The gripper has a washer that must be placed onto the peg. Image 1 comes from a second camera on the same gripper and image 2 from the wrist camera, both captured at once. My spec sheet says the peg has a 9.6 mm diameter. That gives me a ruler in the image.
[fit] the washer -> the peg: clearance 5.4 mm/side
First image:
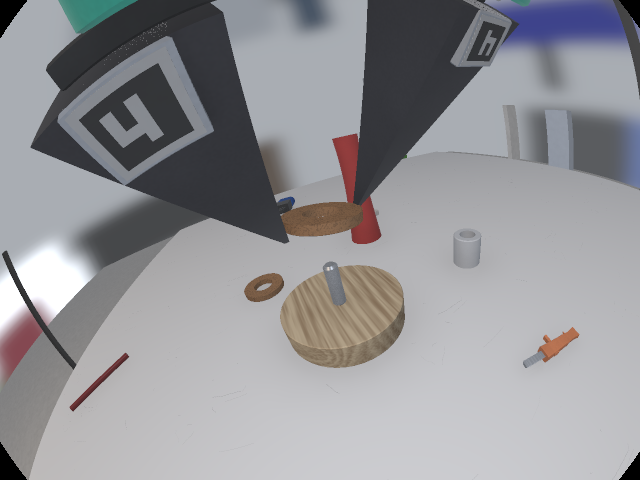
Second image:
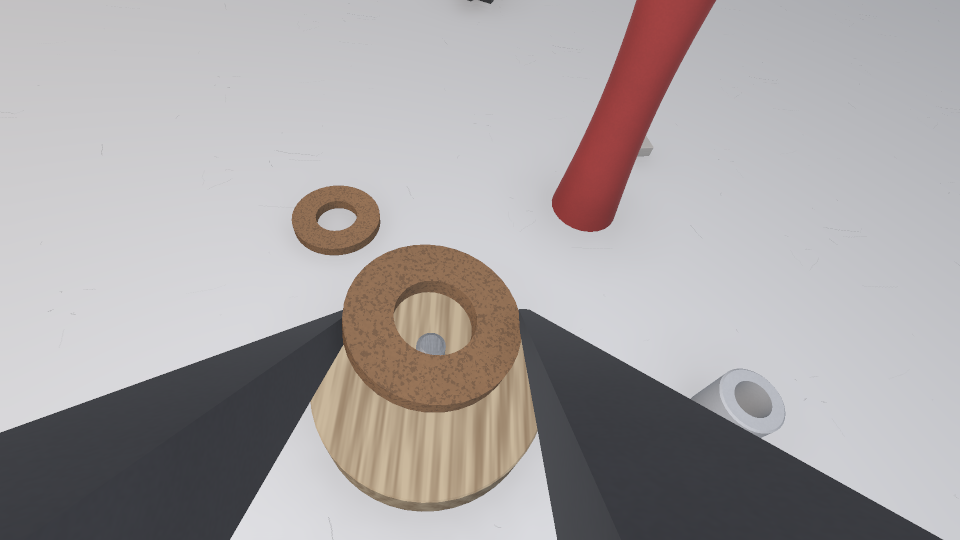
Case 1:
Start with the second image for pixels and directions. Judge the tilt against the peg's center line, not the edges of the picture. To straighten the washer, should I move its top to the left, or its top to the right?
Top to the left
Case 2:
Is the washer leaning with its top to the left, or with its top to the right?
Top to the right
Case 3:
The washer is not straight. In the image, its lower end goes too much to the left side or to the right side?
left
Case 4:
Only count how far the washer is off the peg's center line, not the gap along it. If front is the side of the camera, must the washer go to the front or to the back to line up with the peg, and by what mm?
To the back, 10.9 mm.
